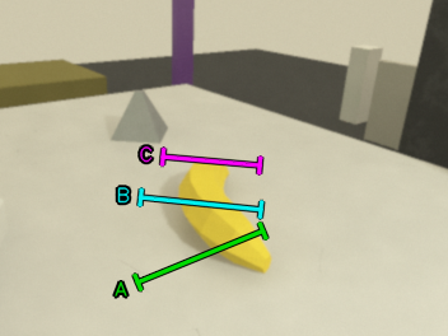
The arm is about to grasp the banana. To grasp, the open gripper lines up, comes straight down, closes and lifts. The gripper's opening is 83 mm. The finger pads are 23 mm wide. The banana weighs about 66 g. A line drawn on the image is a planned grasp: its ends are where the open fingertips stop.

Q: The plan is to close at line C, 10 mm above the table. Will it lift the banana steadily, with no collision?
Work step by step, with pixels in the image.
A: Open fingertips: (163, 156) and (259, 165)
Way in: clear.
The fingers overlap it by 3 mm from their tips.
They meet a corner or a slope.
That's too steep for friction to hold.
Answer: No.
